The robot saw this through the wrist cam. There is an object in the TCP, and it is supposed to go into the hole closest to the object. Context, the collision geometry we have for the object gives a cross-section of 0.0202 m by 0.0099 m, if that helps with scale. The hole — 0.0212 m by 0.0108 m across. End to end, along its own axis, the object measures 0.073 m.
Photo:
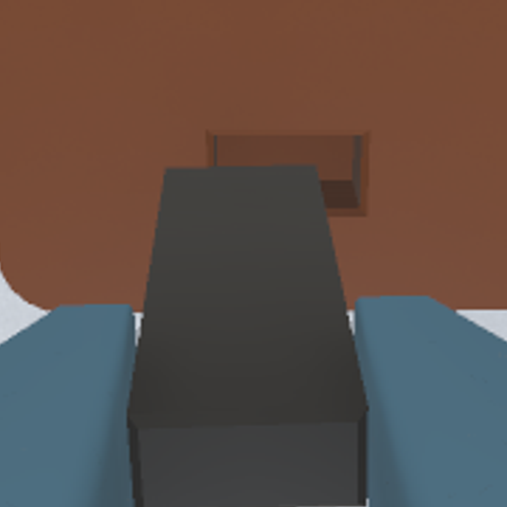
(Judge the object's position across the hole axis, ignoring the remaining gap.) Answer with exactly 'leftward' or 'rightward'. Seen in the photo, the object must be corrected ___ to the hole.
rightward
